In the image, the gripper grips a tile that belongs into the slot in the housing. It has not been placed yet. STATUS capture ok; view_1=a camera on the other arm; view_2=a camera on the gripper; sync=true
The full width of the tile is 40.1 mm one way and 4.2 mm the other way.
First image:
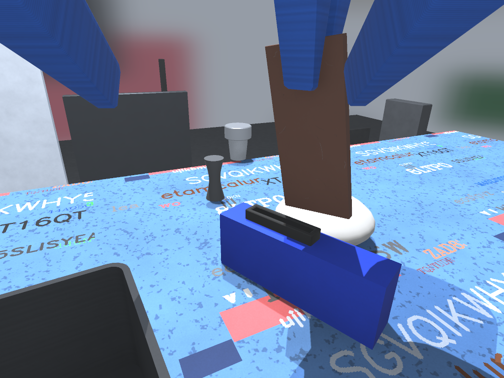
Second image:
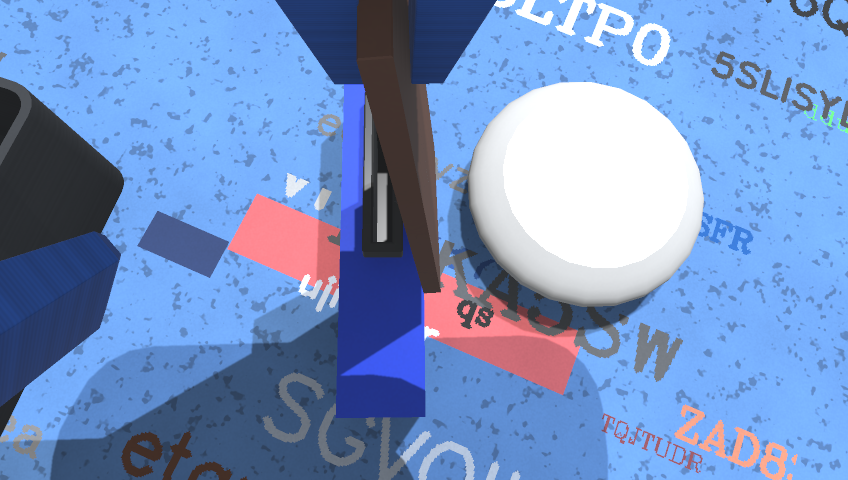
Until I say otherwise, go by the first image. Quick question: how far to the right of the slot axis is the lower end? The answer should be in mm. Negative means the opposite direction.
19.9
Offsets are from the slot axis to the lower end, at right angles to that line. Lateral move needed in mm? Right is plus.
-19.9 mm
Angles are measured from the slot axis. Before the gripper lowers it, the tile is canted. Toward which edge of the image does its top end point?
Left
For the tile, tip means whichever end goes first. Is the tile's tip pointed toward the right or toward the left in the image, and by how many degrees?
Toward the right, 9.3°
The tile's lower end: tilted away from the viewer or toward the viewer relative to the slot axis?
Away
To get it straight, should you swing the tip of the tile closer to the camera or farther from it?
closer
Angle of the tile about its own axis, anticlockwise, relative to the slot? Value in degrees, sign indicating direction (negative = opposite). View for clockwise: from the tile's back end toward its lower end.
1.3
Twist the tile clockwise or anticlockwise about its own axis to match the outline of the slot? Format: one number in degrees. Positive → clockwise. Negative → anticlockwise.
1.3
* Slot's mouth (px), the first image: (281, 218)
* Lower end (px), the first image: (316, 210)
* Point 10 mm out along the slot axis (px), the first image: (281, 202)
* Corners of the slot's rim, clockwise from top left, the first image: (251, 209), (256, 206), (314, 228), (309, 232)
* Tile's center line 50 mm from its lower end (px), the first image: (309, 124)
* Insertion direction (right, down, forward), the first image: [-0.01, 0.92, 0.39]
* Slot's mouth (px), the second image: (383, 168)
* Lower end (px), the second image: (429, 218)
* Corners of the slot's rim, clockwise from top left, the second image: (374, 99), (392, 99), (392, 241), (372, 241)
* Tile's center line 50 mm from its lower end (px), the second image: (408, 106)
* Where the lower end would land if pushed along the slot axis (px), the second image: (428, 224)
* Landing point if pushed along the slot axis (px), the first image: (315, 219)
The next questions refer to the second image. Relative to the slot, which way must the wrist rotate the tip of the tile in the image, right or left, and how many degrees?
Left, 7.5 degrees
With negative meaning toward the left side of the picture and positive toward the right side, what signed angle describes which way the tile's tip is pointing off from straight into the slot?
+7.5°
